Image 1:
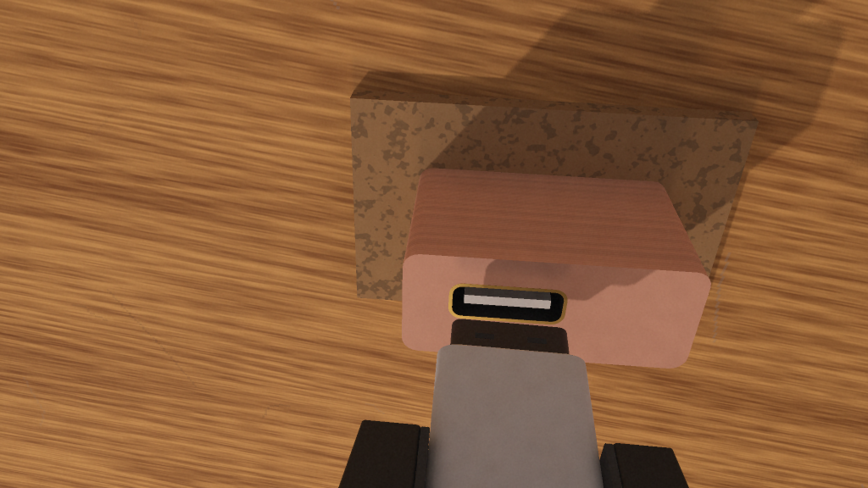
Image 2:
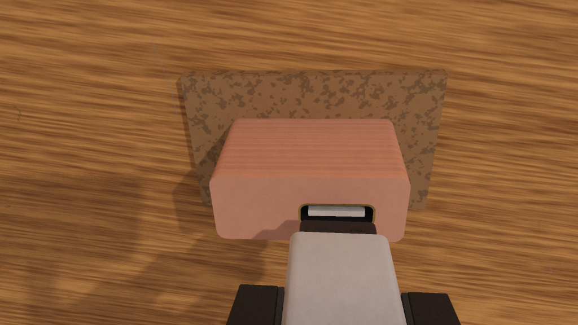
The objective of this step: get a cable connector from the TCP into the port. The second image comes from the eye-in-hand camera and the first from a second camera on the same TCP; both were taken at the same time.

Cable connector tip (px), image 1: (508, 335)
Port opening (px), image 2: (336, 215)
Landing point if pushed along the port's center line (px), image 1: (506, 308)

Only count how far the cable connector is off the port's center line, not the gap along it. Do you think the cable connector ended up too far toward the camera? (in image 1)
No

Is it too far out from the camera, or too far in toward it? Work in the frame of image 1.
Too far out from the camera, 1 mm.
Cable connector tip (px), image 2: (337, 230)
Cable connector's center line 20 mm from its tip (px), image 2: (339, 277)
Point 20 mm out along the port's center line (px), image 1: (510, 373)

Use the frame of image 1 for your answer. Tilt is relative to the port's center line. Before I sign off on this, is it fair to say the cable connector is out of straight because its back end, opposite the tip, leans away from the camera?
Yes

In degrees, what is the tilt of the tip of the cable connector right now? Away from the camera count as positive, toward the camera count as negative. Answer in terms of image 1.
-5°
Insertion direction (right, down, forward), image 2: [0.07, -0.54, 0.84]

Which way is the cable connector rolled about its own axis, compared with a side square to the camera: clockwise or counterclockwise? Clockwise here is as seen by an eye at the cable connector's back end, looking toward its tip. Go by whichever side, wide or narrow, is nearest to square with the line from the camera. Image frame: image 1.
Clockwise
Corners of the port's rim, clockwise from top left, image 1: (453, 285), (565, 293), (560, 322), (451, 314)
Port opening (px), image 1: (507, 304)
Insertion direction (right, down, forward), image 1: [0.07, -0.54, 0.84]
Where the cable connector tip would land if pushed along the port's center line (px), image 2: (336, 212)
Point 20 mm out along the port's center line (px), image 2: (338, 262)
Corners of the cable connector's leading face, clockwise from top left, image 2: (299, 219), (376, 221), (374, 241), (299, 238)

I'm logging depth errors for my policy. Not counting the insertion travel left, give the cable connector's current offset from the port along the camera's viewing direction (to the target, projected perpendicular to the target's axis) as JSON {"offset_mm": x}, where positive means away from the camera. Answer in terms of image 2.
{"offset_mm": -1}
